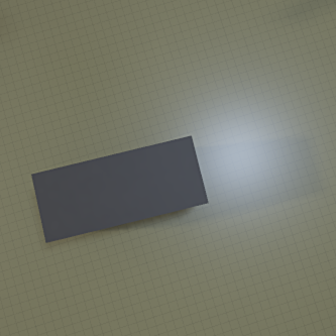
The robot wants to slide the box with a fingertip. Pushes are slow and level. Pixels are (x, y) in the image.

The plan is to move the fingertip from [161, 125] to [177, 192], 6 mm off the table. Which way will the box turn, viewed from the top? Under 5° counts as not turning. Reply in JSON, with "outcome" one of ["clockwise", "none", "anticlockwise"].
{"outcome": "clockwise"}
